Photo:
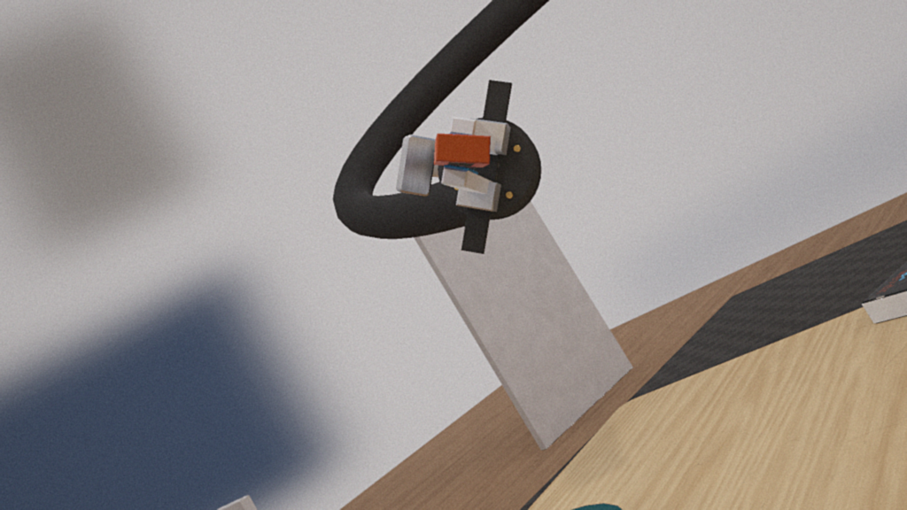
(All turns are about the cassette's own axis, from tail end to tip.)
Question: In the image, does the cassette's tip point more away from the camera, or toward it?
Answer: toward
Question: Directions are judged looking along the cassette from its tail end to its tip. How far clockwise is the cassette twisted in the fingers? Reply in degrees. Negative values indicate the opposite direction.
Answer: 6
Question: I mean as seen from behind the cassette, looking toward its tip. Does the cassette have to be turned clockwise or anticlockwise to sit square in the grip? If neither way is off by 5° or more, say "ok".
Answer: anticlockwise
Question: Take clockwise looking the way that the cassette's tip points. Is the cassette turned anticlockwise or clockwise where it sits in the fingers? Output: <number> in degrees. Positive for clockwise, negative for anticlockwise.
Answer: 6
